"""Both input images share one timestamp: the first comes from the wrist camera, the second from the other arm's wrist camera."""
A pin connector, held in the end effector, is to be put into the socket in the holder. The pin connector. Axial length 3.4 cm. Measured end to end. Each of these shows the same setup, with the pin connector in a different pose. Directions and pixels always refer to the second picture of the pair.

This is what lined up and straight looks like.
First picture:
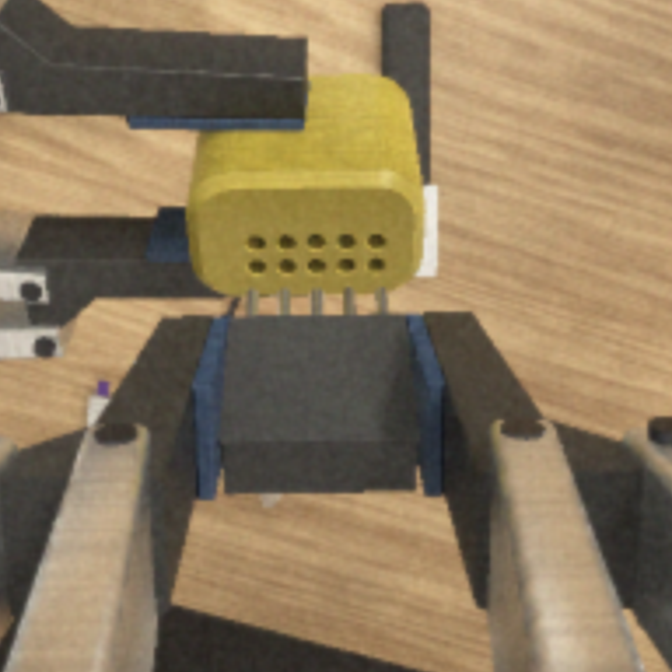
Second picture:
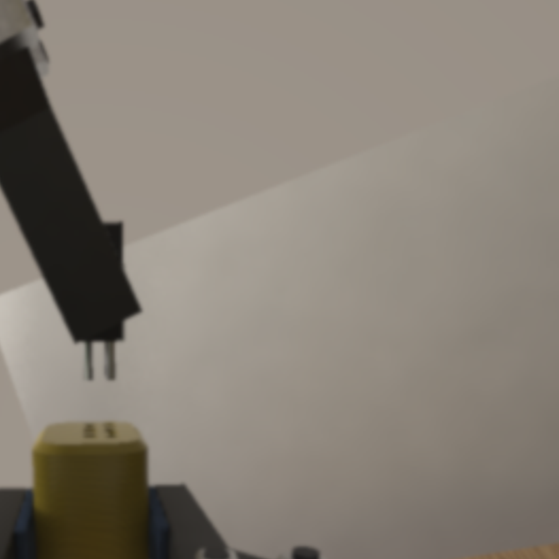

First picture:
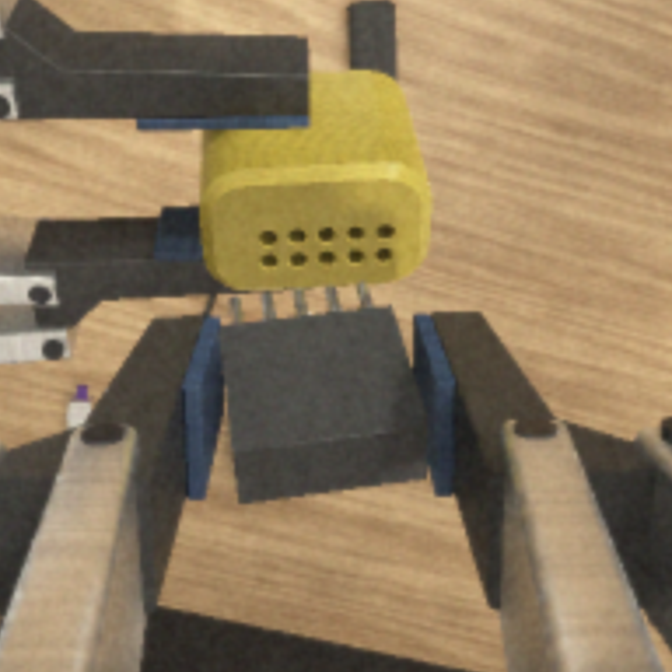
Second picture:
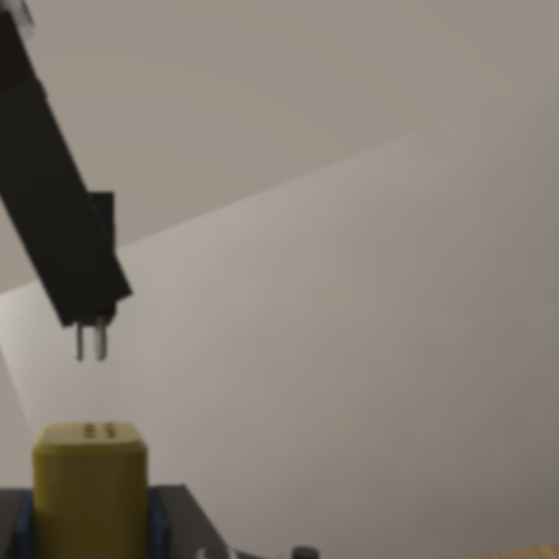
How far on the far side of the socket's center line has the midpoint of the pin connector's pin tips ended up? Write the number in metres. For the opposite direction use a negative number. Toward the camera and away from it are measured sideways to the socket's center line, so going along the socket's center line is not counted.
-0.006
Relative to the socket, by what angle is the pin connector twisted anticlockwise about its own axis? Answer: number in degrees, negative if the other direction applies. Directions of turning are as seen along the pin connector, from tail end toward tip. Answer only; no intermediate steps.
1
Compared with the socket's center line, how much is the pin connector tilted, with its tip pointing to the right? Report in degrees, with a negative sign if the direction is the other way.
0
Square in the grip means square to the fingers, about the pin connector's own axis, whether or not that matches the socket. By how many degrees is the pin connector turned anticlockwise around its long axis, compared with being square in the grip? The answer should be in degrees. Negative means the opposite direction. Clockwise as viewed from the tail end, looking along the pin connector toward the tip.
1

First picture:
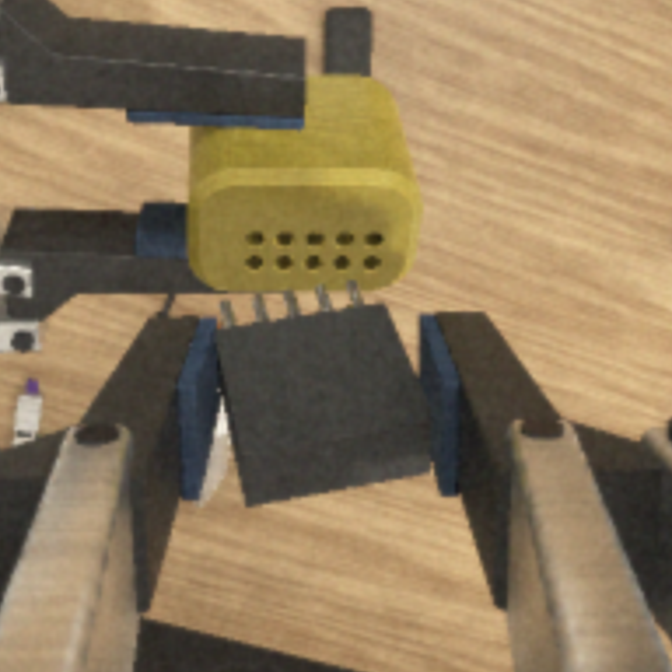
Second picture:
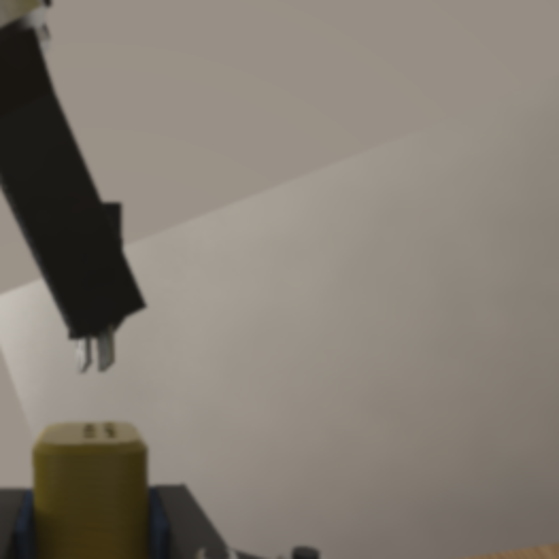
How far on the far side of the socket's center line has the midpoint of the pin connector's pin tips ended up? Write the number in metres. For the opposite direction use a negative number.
-0.005
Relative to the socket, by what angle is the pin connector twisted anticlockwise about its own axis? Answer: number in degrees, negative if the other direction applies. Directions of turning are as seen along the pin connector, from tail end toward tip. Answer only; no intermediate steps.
4
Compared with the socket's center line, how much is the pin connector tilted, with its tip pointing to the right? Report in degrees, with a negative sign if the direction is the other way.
1
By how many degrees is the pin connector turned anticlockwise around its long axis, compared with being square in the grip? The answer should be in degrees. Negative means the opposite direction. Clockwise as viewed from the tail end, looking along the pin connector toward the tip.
0
